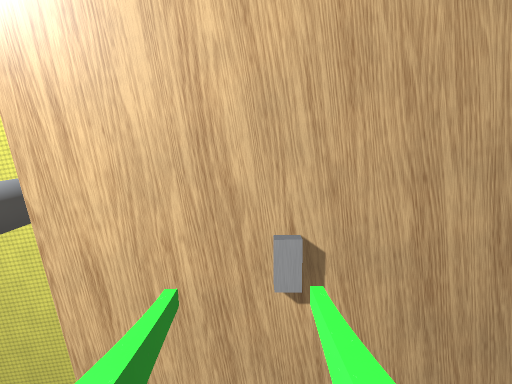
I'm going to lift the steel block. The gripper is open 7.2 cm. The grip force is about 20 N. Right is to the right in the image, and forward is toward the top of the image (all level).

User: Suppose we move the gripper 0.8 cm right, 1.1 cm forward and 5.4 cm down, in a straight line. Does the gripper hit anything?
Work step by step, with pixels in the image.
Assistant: Path of the gripper's tip: (244, 295) to (258, 243)
Height above the table: 8.7 cm to 3.3 cm
Nothing is in the way.
Answer: No
